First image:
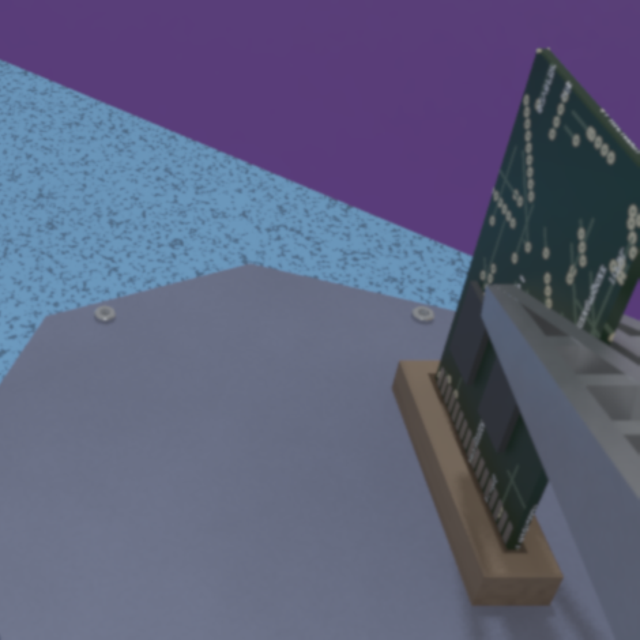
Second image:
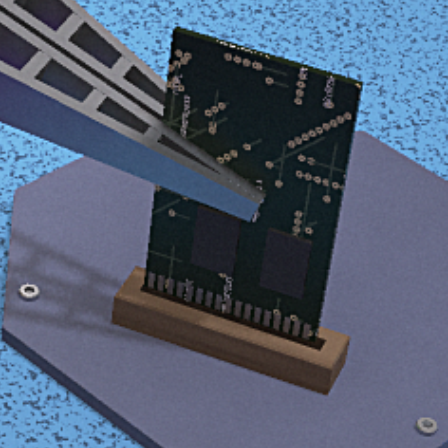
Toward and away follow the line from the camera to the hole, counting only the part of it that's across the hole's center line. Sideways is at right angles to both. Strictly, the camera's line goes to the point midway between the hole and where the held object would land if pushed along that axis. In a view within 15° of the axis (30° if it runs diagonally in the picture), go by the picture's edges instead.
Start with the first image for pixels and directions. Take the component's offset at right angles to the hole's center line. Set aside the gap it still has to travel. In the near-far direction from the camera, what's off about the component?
It's too near the camera.

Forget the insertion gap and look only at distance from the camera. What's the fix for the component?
Move it away from the camera.
